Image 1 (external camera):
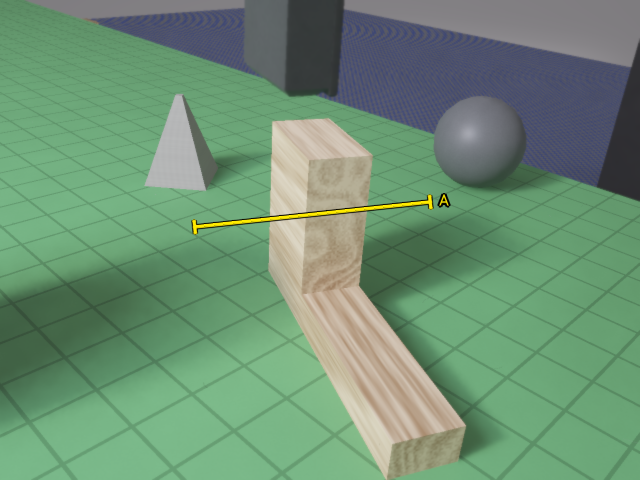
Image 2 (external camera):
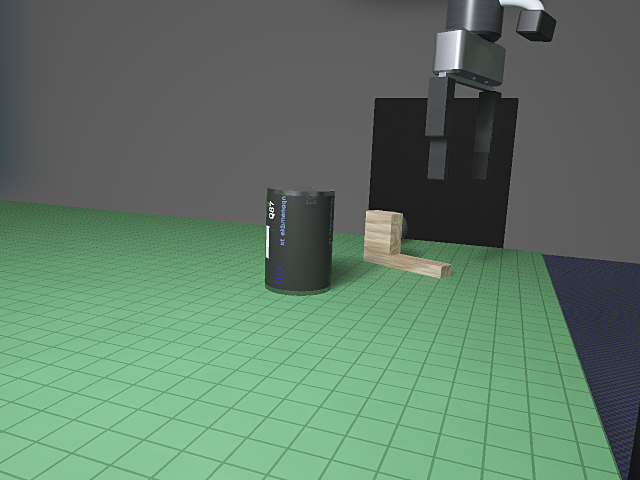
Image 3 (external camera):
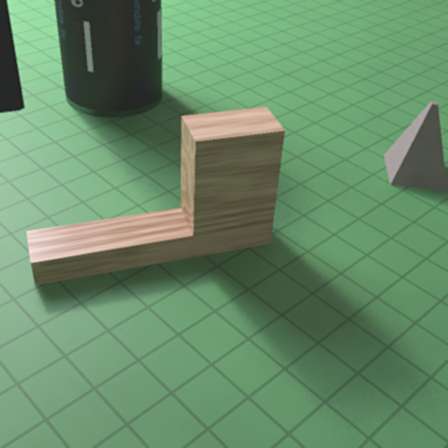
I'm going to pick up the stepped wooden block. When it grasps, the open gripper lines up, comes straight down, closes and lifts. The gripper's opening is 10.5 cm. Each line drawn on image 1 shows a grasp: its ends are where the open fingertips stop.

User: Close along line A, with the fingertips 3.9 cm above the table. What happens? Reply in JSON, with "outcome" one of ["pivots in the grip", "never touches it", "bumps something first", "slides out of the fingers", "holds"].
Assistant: {"outcome": "holds"}
